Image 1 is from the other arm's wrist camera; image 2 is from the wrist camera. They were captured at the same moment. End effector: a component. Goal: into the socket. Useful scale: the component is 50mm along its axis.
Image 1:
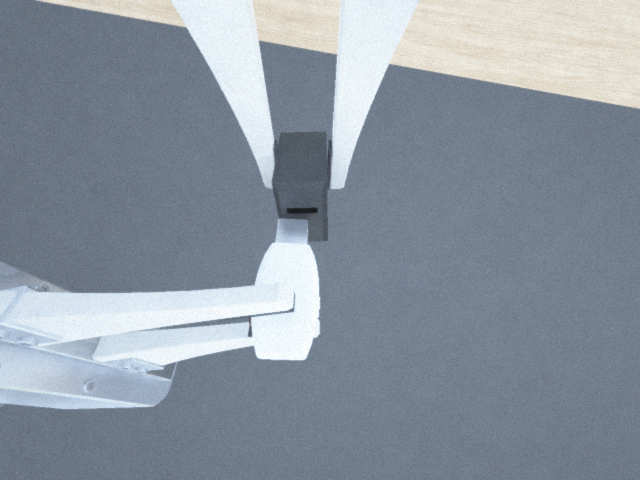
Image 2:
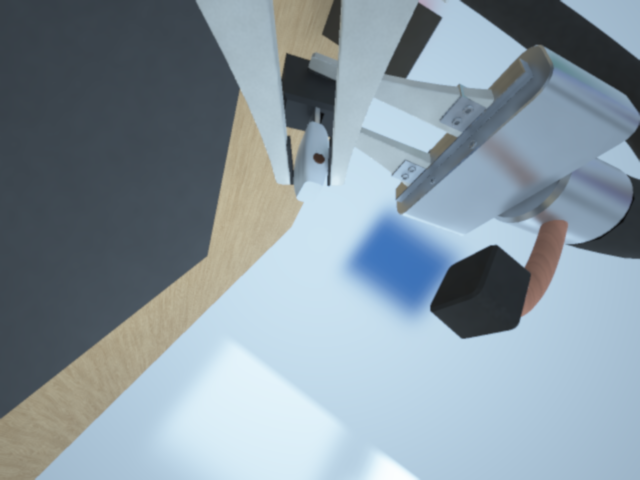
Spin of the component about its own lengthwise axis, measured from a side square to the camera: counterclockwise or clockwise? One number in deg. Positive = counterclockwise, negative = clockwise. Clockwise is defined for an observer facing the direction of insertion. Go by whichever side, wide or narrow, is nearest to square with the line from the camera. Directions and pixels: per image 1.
3
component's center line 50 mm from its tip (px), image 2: (309,192)
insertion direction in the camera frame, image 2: [-0.03, -0.89, 0.46]
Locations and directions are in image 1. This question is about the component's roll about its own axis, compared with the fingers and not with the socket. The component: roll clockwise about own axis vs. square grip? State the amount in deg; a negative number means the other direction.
22
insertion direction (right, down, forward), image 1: [0.00, -0.77, 0.64]
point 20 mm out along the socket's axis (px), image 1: (299,252)
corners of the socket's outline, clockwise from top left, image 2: (319,111), (324,113), (318,131), (312,130)
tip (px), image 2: (313,116)
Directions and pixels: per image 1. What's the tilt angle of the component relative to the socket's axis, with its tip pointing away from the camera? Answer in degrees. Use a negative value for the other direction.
-3
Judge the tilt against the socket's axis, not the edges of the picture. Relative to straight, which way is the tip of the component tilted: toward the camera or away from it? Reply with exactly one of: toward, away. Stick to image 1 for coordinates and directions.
toward
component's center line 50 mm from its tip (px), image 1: (281,355)
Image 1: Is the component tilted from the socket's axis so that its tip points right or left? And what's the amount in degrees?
0 degrees
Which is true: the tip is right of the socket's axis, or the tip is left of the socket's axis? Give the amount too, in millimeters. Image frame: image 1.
left, 3.1 mm
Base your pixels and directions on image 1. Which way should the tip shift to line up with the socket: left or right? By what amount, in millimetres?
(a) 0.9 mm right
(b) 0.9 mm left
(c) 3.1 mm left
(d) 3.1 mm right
d
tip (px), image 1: (293,221)
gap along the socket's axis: 1.8 mm
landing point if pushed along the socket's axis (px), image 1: (293,217)
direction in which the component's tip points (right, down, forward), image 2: [0.03, -0.87, 0.49]
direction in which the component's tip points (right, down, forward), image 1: [0.01, -0.81, 0.59]
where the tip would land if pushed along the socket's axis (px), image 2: (313,114)
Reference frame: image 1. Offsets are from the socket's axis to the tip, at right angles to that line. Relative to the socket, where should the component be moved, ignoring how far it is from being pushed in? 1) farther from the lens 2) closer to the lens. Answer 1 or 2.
2
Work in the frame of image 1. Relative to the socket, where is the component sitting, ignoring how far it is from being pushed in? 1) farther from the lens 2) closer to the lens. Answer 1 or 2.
1
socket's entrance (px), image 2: (318,121)
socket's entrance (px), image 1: (302,210)
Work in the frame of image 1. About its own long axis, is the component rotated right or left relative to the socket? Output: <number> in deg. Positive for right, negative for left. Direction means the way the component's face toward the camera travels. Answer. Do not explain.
6
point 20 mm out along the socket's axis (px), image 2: (319,149)
